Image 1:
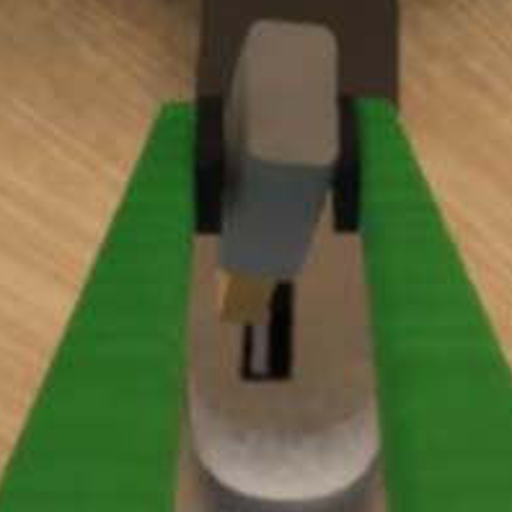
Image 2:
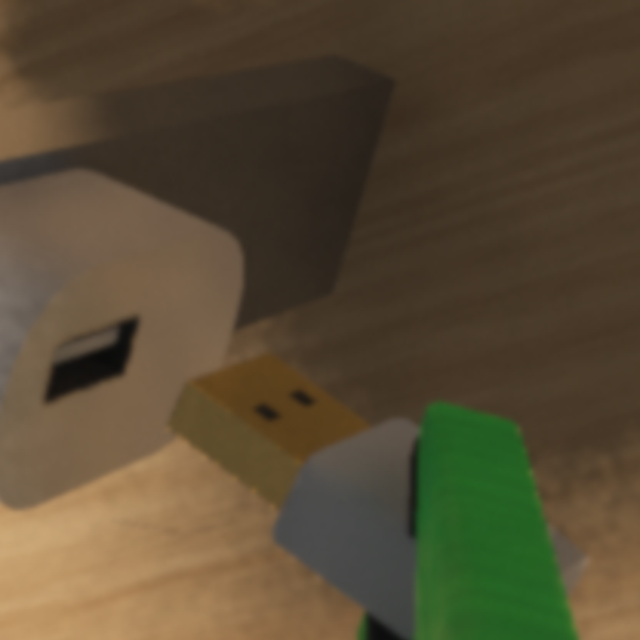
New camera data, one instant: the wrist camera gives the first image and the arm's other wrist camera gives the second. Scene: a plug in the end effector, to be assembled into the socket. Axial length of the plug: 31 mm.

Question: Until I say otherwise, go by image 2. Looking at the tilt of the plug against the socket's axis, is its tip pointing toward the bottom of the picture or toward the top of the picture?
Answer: Up
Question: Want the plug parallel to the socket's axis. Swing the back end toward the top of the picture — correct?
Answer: Yes
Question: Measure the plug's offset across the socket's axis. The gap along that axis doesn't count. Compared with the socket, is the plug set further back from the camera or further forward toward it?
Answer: Further forward
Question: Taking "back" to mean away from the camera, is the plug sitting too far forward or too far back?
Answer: too far forward
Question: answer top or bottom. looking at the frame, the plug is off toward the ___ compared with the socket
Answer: top
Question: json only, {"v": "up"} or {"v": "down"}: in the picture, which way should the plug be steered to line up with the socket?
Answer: {"v": "down"}
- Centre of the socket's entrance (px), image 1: (268, 329)
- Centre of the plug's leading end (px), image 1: (240, 272)
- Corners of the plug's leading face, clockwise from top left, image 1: (218, 219), (262, 223), (262, 326), (217, 322)
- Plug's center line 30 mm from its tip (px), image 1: (290, 98)
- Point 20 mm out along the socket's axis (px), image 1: (266, 216)
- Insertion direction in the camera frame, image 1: [-0.01, 0.57, 0.82]
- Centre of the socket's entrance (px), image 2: (91, 359)
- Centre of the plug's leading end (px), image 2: (217, 387)
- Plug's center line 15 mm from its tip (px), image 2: (366, 497)
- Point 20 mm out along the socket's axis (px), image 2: (306, 461)
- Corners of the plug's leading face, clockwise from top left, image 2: (185, 379), (269, 349), (248, 395), (164, 427)
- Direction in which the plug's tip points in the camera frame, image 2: [-0.78, -0.59, 0.20]
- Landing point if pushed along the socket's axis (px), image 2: (94, 329)
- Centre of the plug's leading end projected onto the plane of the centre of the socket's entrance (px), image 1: (242, 334)
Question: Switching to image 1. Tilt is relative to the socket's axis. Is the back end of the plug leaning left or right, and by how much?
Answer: Right, 9°
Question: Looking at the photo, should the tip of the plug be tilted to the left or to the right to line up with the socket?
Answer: To the right.
